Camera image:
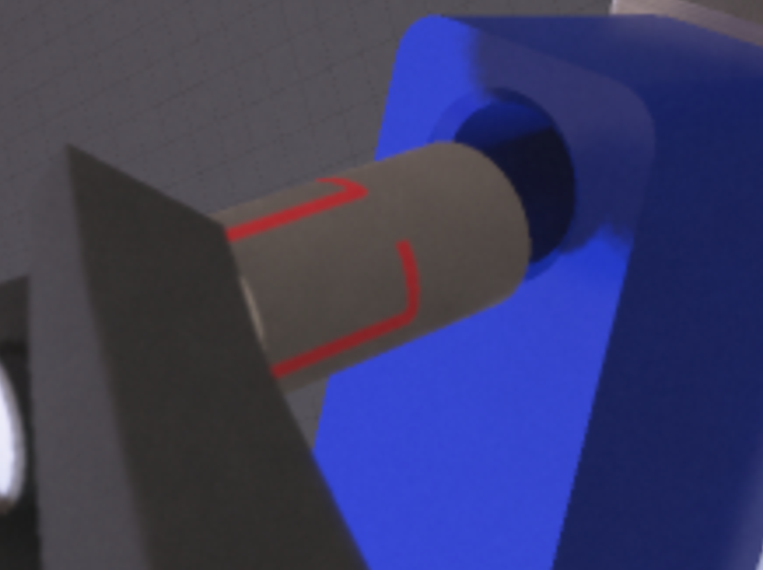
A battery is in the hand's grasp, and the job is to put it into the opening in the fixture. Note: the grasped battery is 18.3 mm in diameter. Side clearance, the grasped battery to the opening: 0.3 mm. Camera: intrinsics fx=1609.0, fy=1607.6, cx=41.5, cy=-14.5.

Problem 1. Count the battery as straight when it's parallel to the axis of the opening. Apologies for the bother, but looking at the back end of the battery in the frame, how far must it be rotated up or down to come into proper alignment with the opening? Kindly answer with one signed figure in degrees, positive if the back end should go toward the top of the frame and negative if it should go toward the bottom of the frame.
+10°

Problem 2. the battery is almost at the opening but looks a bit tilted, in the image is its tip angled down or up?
its tip is angled up.

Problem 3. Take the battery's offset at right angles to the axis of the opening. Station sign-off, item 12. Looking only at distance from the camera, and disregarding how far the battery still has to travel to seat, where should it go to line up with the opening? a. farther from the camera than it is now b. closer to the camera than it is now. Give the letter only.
a

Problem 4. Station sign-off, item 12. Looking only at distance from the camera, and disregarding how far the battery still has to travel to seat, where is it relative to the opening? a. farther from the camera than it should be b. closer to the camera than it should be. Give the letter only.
b
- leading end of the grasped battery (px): [461, 224]
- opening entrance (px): [496, 185]
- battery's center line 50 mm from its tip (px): [96, 360]
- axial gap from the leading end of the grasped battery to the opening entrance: 12 mm
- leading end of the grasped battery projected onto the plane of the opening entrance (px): [534, 216]
